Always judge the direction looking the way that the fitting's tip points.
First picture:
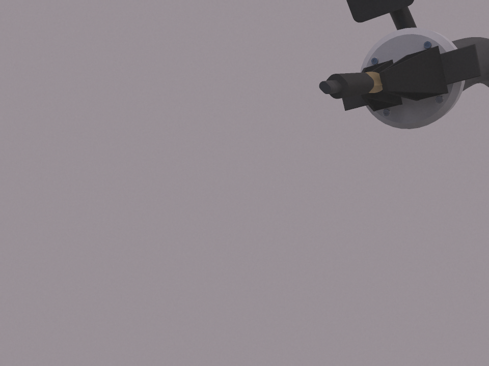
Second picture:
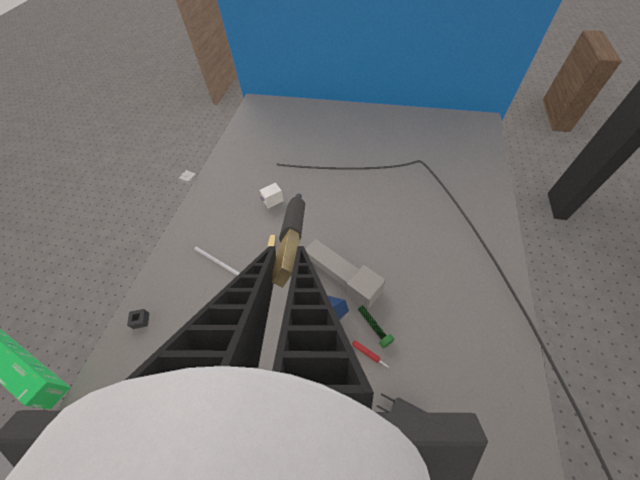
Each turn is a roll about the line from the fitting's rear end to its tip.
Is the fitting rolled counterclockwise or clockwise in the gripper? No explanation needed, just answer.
clockwise
